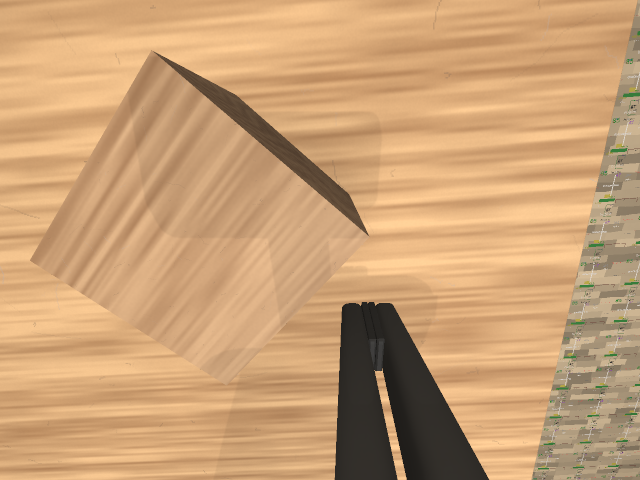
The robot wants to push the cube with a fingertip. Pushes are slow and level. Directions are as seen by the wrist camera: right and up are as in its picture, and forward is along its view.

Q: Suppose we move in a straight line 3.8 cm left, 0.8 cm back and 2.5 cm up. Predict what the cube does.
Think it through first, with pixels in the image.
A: The push goes from (367, 316) to (253, 245).
In the image, it goes mostly left.
The center of mass is at (232, 218). Projected to the push's height, it's at (222, 226).
The push's line passes through the center of mass.
Pushing left, through the center of mass, slides it with almost no turn.
Answer: It slides along with almost no turn.

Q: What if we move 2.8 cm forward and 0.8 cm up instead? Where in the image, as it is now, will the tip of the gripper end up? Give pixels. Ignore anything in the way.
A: (355, 281)

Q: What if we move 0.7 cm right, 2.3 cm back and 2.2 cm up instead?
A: (407, 254)

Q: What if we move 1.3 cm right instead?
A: (404, 316)
